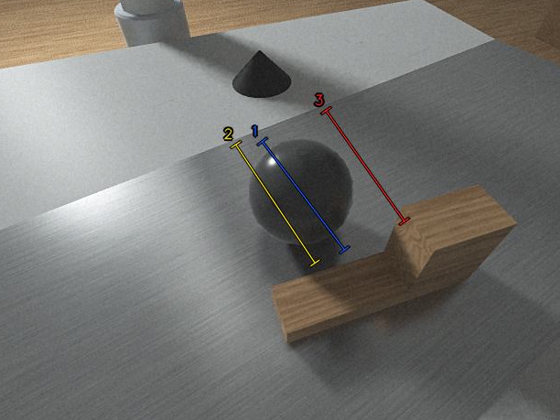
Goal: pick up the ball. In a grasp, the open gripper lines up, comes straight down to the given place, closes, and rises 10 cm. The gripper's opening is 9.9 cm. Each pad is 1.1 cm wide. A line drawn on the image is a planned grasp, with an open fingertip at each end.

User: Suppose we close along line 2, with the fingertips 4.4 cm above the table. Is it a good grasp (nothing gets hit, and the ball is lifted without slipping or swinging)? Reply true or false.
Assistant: false
